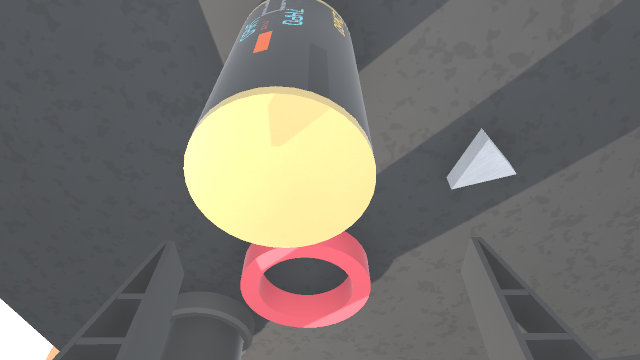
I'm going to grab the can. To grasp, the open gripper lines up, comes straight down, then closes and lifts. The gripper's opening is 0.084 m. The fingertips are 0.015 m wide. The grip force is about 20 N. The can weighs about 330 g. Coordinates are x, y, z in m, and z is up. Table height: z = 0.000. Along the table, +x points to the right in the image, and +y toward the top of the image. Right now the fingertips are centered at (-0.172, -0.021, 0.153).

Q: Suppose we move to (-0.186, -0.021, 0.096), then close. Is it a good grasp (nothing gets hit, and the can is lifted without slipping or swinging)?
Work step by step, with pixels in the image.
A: Open fingertips: (182, 151) and (391, 148)
Their height above the table: 0.096 m
Way in: clear.
The fingers overlap it by 0.026 m from their tips.
Width at the pads: 0.065 m
Once gripped, the pads press on it head-on.
Weight: about 330 g
Center of mass: (290, 101), 0.004 m horizontally from the middle of where it's gripped
The pads can hold that.
Answer: Yes
